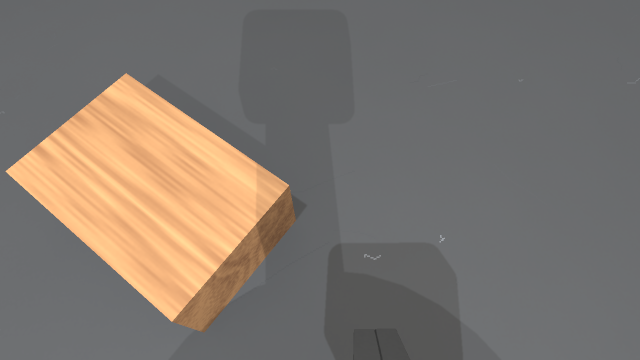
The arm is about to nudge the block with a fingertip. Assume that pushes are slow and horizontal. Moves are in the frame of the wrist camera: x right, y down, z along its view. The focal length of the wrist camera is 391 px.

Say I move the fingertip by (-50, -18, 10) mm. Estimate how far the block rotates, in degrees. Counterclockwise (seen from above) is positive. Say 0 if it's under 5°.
-22

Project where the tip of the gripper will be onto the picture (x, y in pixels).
(149, 261)

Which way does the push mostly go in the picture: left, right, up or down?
left

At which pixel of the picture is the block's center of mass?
(163, 198)

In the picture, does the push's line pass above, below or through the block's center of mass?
Below it

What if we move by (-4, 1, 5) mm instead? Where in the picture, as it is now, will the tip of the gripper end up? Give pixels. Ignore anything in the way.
(349, 354)
